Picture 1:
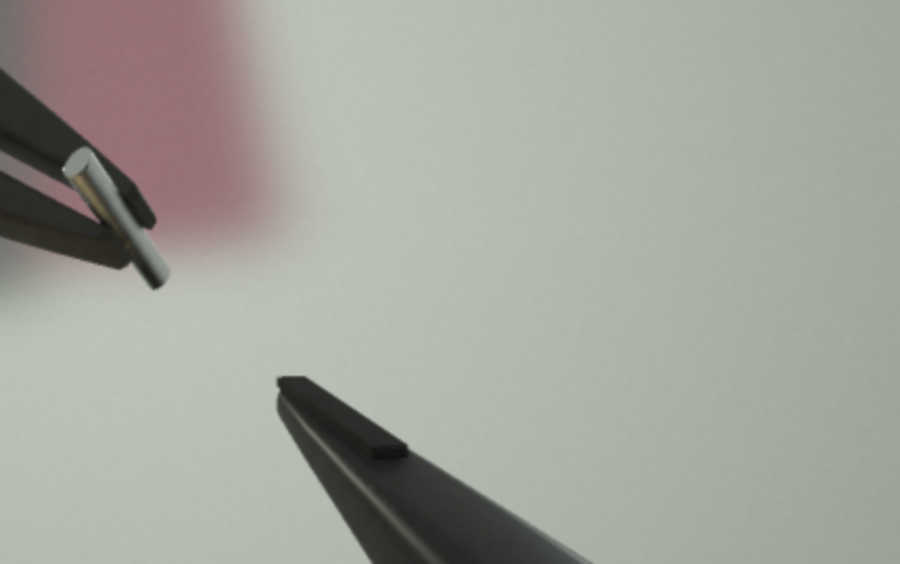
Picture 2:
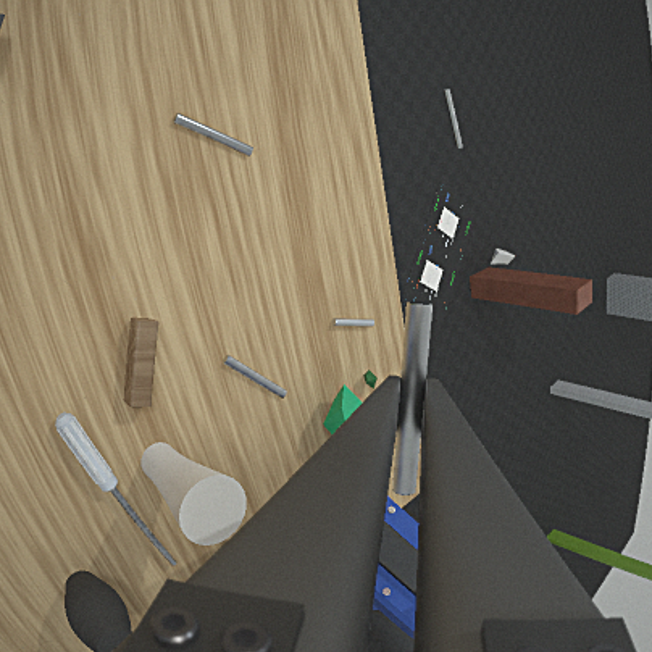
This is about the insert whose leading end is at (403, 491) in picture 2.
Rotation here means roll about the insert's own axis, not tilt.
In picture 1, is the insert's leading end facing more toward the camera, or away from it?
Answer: Toward
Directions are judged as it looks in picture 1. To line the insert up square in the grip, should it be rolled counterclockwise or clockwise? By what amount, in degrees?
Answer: Counterclockwise, 3°
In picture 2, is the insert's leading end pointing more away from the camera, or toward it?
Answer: Away
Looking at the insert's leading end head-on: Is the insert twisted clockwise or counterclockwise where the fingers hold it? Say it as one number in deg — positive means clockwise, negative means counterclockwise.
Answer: +3
